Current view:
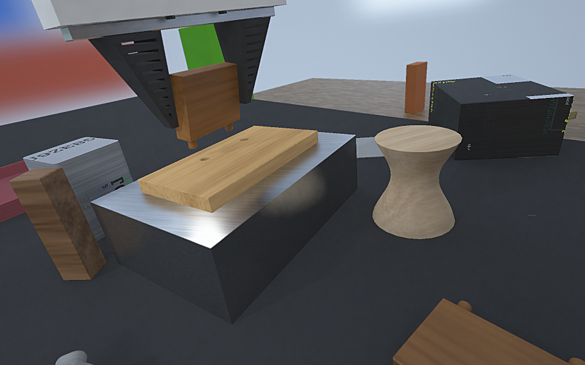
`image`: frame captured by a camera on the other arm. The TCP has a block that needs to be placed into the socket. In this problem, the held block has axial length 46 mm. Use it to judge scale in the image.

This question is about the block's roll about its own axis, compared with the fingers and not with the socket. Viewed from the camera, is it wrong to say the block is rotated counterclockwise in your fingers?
No
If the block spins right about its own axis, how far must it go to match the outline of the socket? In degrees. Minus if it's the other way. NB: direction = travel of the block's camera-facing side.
-7
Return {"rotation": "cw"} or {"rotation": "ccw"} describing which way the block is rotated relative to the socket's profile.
{"rotation": "ccw"}
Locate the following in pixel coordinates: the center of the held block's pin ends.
x=212, y=138
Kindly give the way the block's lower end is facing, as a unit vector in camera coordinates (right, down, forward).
[-0.04, 0.87, 0.50]
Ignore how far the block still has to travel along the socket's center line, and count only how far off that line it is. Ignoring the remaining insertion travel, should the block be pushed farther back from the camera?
No.
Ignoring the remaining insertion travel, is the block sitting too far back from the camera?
Yes.
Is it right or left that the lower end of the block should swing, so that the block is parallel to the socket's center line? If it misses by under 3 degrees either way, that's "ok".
Right
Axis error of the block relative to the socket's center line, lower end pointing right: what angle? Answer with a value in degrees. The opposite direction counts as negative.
-7
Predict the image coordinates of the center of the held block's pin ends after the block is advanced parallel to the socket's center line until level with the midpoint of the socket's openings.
x=214, y=147
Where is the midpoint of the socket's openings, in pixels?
x=225, y=148
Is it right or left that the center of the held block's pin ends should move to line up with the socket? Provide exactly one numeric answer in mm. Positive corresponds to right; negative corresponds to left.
7
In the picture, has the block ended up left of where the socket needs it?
Yes
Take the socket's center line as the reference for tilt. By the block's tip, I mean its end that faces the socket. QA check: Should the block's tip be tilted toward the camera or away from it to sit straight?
The tip should be tilted 6° toward the camera.
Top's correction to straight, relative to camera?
6° away from the camera.
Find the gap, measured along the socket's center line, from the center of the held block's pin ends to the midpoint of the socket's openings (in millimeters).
7
